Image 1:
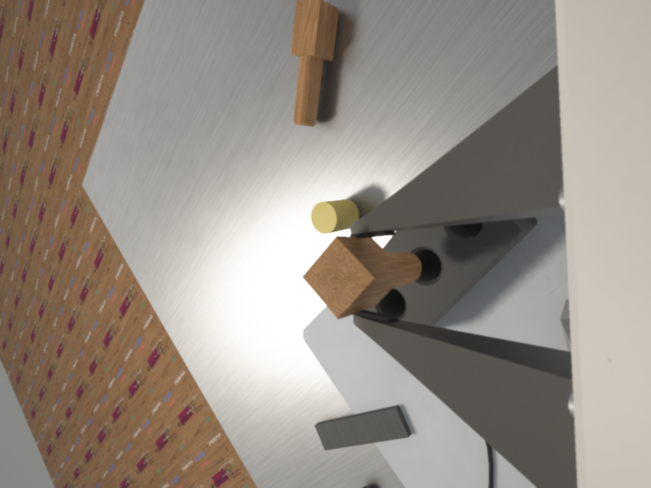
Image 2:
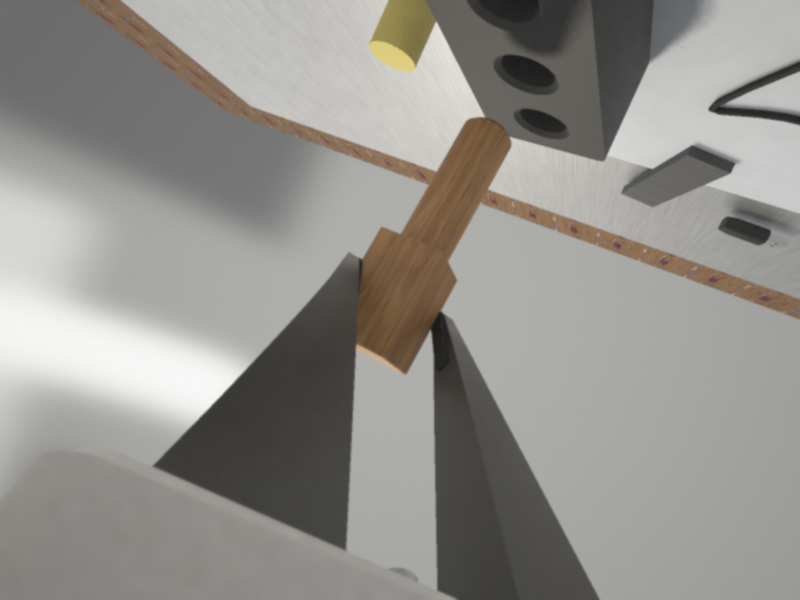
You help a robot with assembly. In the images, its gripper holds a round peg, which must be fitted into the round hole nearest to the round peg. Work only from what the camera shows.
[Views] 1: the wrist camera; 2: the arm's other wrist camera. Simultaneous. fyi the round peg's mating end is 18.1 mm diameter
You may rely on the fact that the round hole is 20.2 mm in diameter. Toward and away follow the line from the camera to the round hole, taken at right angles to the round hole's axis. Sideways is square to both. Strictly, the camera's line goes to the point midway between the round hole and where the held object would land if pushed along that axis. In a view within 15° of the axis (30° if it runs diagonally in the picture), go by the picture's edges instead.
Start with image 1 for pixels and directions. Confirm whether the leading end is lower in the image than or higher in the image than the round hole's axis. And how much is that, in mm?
higher, 3.2 mm
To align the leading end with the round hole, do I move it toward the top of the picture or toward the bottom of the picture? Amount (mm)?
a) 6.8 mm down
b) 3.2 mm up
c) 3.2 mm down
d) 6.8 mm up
c
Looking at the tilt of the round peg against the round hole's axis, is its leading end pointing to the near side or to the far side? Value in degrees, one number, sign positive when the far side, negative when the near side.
11
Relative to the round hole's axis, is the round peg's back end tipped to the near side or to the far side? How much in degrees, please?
near side, 11°
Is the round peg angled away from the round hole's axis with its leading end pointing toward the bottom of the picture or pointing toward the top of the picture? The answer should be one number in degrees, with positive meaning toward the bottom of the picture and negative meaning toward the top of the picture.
4
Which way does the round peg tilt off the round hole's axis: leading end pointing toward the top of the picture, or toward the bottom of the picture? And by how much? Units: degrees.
down, 4°
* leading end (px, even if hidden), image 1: [406, 267]
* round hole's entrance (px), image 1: [424, 266]
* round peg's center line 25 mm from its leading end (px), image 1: [391, 269]
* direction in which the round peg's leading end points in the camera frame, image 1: [0.48, 0.01, 0.88]
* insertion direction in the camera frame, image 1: [0.60, -0.15, 0.79]
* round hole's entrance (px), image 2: [525, 75]
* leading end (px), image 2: [490, 131]
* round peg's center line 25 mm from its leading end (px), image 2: [456, 190]
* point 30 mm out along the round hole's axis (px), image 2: [489, 154]
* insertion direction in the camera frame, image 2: [0.41, -0.91, -0.02]
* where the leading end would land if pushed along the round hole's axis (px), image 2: [517, 70]
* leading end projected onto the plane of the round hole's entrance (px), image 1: [423, 260]
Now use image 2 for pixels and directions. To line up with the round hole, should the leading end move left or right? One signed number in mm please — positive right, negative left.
3.3
